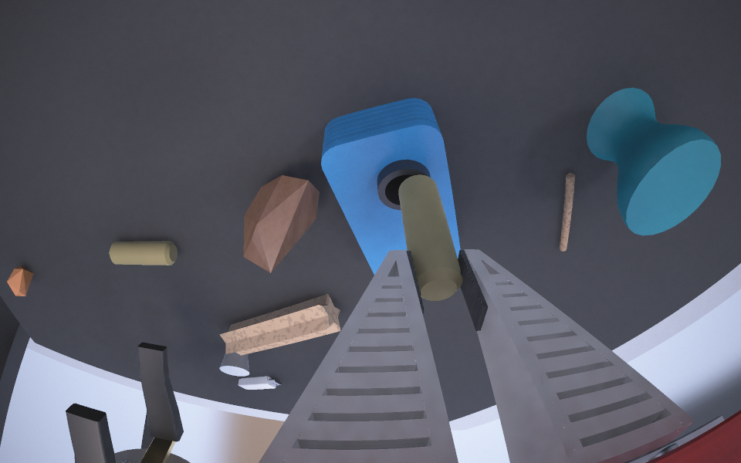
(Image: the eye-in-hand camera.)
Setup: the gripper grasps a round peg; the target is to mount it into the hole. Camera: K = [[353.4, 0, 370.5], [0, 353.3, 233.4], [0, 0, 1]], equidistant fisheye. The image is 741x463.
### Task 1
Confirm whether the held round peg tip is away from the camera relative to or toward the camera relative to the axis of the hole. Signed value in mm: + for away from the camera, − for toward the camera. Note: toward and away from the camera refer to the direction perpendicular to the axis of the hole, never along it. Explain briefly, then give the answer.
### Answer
Tip at (417, 187), hole at (405, 190)
Gap along the axis ≈ 1.5 mm
Pushed straight in, it lands at (416, 184)
Its miss has a component of 3.7 px toward the camera
Scale that way ≈ 2.06 px/mm
Offset = 3.7 / 2.06 = 1.8 mm
So: -1.8
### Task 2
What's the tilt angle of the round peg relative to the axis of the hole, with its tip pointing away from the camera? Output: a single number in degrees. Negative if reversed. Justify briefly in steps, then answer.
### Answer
Tip at (417, 187)
30 mm back along its center line: (430, 249)
If it were straight, that would be at (430, 254)
The difference has a component of 5.0 px toward the camera
At about 2.04 px/mm, that's 5.0 / 2.04 = 2.5 mm
Its rear end leans asin(2.5 / 30) = 5° that way, so its tip points away from the camera
So: 5
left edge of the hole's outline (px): (385, 194)
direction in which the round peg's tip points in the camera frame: [-0.03, -0.70, 0.72]
